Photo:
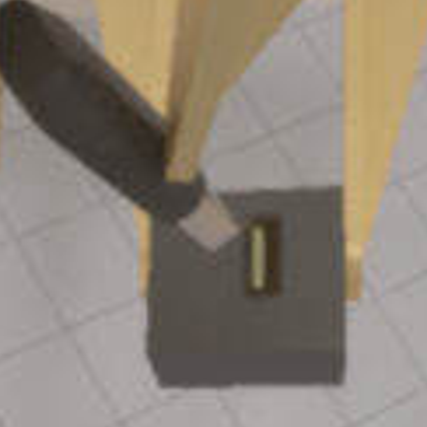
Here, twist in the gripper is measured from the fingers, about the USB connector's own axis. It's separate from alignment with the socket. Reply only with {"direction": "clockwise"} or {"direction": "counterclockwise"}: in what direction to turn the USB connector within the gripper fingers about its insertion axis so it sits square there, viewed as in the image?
{"direction": "clockwise"}
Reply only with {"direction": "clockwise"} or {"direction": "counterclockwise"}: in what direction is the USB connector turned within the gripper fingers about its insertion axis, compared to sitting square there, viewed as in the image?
{"direction": "counterclockwise"}
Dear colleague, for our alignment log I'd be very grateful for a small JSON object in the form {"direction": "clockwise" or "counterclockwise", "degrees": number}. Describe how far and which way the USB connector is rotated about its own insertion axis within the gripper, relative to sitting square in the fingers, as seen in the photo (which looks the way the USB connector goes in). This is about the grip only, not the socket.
{"direction": "counterclockwise", "degrees": 31}
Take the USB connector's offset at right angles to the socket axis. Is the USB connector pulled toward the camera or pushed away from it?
pulled
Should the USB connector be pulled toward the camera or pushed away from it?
pushed
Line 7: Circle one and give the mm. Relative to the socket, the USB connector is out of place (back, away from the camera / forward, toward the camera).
Forward, toward the camera, 4 mm
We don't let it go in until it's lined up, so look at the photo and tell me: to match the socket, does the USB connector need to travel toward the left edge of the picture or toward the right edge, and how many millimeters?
Toward the right edge, 7 mm
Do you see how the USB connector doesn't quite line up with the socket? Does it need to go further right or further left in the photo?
It needs to go further right.
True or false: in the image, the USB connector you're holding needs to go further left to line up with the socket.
False
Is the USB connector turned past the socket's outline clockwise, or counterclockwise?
counterclockwise
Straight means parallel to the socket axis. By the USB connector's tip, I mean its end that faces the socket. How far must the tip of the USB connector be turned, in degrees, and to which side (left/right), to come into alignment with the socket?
18 degrees, left
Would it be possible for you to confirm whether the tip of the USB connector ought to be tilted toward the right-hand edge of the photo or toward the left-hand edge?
It ought to be tilted toward the left-hand edge.
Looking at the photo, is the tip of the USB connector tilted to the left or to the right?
To the right.
